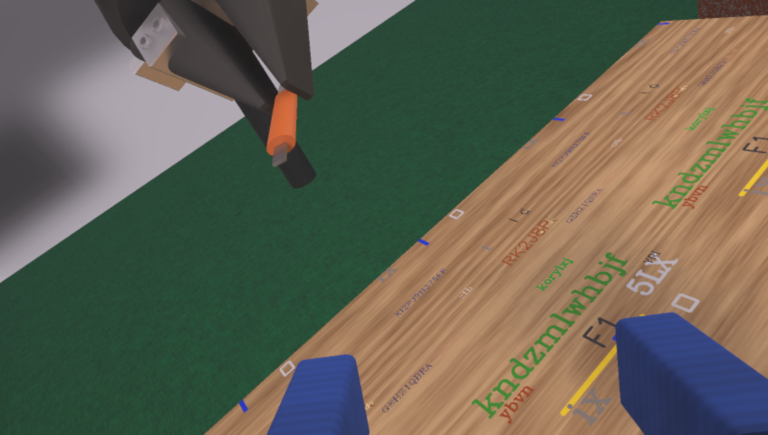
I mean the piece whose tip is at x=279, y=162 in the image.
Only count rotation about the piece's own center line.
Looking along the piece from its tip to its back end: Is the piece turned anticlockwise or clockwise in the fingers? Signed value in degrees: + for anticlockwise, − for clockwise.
-19
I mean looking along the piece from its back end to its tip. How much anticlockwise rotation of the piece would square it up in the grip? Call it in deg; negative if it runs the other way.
-19
